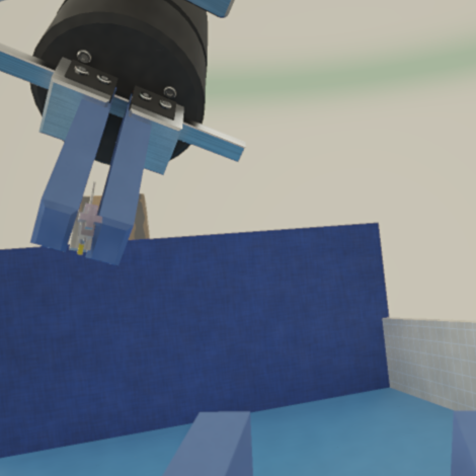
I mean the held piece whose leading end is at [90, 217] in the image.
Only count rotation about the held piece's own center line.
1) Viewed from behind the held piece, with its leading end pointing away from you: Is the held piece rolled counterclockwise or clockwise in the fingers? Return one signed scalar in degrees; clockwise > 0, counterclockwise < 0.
7
